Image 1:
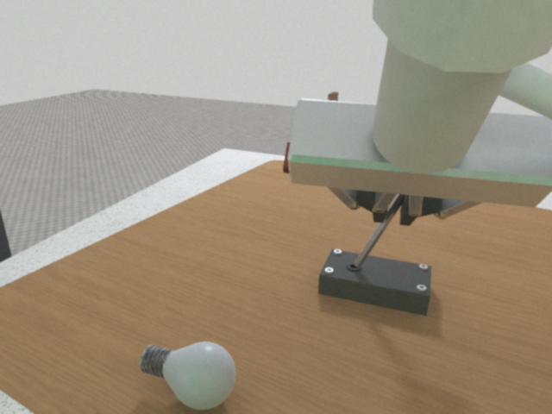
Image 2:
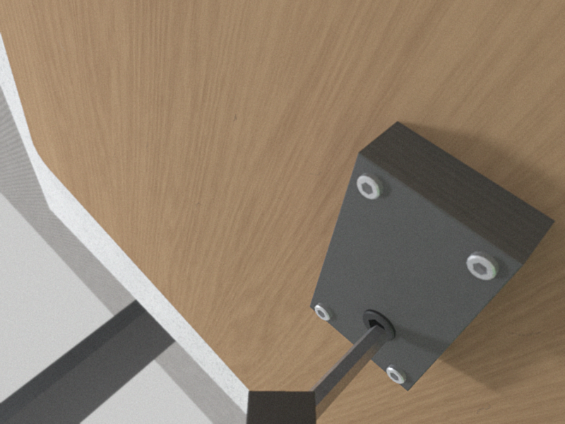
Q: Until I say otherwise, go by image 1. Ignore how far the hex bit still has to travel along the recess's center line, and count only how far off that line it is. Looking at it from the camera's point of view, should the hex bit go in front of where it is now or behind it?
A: behind

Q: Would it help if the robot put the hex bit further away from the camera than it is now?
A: Yes

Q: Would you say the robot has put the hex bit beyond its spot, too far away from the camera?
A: No

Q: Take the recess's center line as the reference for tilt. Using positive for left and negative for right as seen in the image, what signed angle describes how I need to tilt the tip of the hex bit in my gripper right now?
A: -23°

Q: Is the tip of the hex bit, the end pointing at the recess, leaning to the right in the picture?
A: No

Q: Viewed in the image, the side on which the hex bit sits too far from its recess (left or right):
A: Right

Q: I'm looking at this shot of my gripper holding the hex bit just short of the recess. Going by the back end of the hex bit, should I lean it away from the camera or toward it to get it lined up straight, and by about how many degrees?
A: Away from the camera, 3°

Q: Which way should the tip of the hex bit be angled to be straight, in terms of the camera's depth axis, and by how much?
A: Toward the camera, 3°

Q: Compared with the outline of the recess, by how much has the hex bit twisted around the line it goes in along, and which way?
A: Anticlockwise, 9°.
